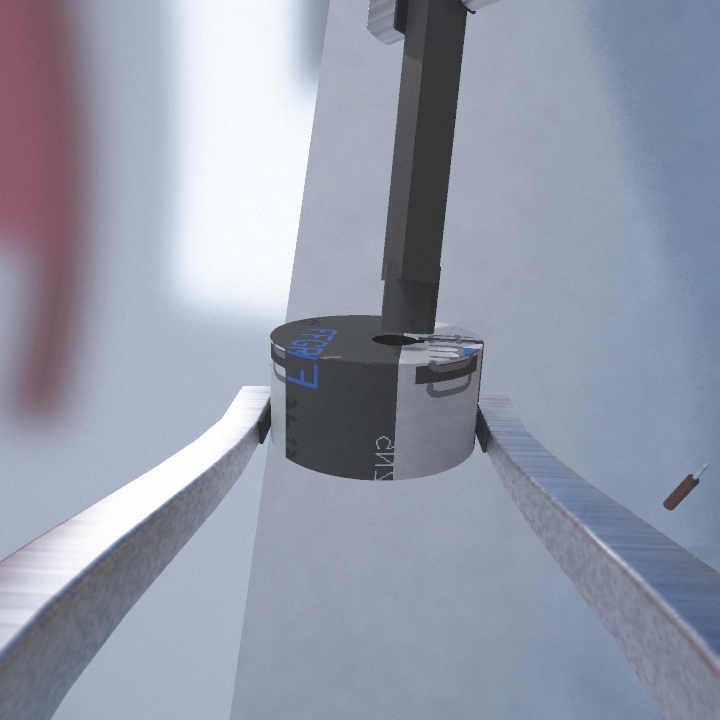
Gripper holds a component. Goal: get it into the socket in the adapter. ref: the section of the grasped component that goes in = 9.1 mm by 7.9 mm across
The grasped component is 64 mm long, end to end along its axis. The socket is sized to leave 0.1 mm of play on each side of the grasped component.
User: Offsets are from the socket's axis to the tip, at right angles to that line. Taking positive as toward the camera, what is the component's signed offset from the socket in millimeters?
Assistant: +4.6 mm
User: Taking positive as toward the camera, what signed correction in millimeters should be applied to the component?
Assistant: -4.6 mm
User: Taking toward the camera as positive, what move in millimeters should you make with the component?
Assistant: -4.6 mm
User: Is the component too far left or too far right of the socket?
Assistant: right
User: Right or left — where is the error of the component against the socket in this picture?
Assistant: Right
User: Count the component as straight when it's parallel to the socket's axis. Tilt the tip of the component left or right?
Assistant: Right
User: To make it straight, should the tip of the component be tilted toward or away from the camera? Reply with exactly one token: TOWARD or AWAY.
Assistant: AWAY
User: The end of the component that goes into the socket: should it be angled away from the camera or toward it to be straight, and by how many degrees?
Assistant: Away from the camera, 9.7°
